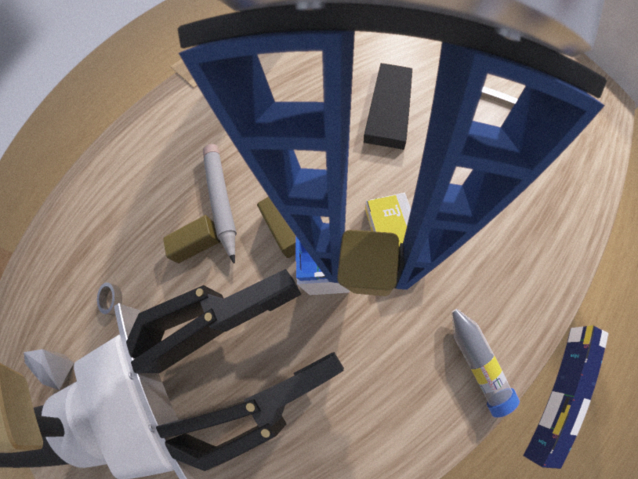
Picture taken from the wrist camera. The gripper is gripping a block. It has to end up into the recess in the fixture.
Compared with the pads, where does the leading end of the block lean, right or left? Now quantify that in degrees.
right, 5.5 degrees
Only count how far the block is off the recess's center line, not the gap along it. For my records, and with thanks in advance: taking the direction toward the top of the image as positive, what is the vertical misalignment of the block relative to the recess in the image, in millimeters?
-12.0 mm
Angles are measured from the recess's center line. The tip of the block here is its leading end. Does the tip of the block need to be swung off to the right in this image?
No.
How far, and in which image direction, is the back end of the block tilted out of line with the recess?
6.0° to the left
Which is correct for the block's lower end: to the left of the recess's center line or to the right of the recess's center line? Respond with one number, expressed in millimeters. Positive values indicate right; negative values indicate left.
25.3
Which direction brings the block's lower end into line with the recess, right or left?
left
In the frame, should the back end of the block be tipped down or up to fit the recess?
up
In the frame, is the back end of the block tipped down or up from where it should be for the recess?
down
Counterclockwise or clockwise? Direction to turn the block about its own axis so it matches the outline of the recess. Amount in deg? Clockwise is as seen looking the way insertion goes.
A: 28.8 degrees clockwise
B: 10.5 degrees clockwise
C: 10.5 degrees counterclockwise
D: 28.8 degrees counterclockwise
C
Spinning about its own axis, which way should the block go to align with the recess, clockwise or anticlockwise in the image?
It should go anticlockwise.
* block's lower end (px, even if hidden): (372, 275)
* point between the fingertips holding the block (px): (369, 276)
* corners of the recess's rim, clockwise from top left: (299, 234), (338, 231), (341, 271), (300, 273)
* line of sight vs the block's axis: 7.3 degrees
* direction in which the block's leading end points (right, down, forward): [0.11, 0.26, 0.96]
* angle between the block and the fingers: 27.4 degrees
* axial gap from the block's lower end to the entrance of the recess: 3.2 mm
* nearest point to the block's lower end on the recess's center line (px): (318, 250)
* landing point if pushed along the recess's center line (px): (371, 276)
